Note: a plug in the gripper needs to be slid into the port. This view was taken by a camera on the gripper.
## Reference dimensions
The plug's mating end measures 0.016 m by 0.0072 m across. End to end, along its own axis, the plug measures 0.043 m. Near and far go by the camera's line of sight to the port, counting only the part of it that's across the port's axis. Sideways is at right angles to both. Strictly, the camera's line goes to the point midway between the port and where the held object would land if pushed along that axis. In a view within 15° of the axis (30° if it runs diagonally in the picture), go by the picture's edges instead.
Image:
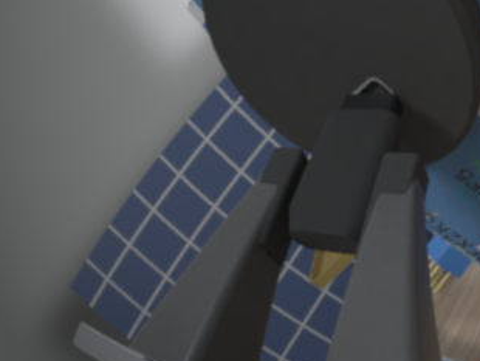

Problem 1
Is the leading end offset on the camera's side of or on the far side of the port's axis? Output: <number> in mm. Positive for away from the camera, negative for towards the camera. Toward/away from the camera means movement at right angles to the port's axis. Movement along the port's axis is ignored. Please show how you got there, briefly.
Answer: Leading end at x=374, y=102, port at x=369, y=101
Gap along the axis ≈ 1.3 mm
Pushed straight in, it lands at x=376, y=100
Its miss has a component of 5.2 px towards the camera
Scale that way ≈ 2.43 px/mm
Offset = 5.2 / 2.43 = 2.1 mm
=> -2.1
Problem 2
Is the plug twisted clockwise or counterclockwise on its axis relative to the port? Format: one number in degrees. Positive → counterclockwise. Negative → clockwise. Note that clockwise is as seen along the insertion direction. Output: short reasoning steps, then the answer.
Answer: Across its leading end, its midline runs from x=348, y=102 to x=402, y=102
Matched to the port, that would run from x=359, y=116 to x=391, y=88
So it's rolled about 38° clockwise
=> -38
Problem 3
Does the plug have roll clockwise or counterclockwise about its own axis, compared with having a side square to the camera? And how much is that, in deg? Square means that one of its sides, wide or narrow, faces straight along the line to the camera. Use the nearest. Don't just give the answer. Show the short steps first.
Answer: Across its leading end, its midline runs from x=348, y=102 to x=402, y=102
Square to the camera, that would run from x=347, y=90 to x=401, y=114
So it's rolled about 33° counterclockwise
=> counterclockwise, 33°
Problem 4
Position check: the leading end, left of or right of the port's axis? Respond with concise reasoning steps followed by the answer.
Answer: Leading end at x=374, y=102, port at x=369, y=101
Gap along the axis ≈ 1.3 mm
Pushed straight in, it lands at x=376, y=100
Its miss has a component of 5.0 px right
Scale that way ≈ 3.72 px/mm
Offset = 5.0 / 3.72 = 1.3 mm
=> right
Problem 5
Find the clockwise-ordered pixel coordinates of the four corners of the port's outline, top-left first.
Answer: x=344, y=104, x=374, y=77, x=396, y=97, x=364, y=122
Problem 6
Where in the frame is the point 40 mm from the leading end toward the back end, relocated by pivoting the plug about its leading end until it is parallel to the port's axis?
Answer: x=303, y=219
